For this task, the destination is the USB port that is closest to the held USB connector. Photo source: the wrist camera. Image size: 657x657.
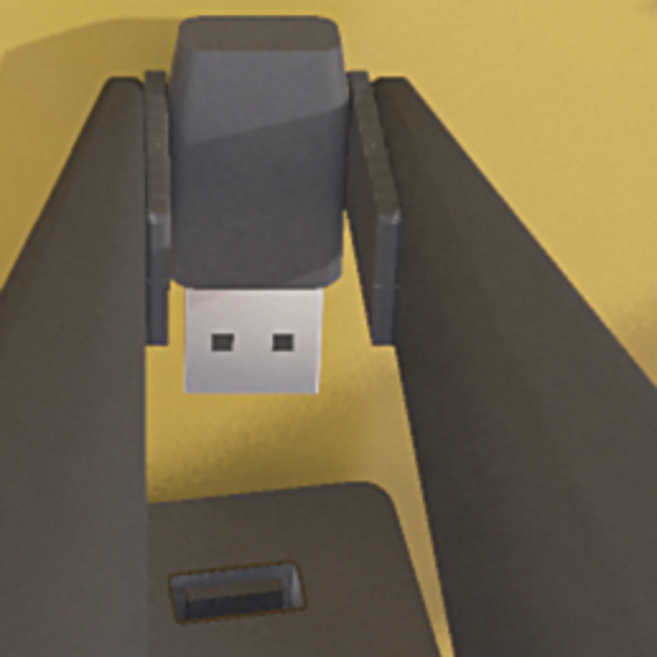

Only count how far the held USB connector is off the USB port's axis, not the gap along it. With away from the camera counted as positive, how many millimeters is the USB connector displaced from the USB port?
1.0 mm
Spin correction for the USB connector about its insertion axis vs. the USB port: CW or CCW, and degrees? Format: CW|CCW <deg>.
CCW 8
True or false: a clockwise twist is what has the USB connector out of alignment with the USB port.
True
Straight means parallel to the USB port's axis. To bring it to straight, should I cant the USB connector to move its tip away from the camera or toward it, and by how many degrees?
Tip away from the camera, 9°
